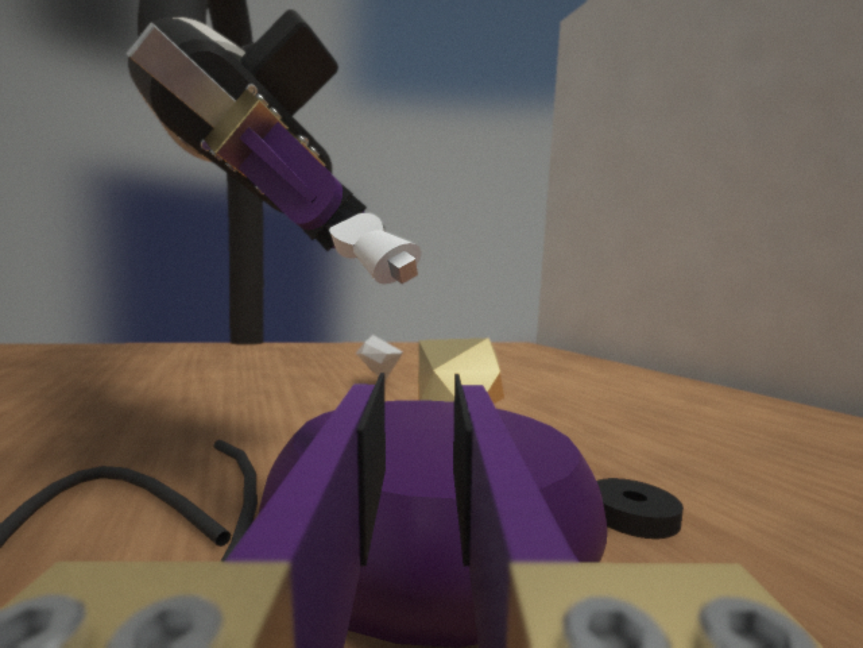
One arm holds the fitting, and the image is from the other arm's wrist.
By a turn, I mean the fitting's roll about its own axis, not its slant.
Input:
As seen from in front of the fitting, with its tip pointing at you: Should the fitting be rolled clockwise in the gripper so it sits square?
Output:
no
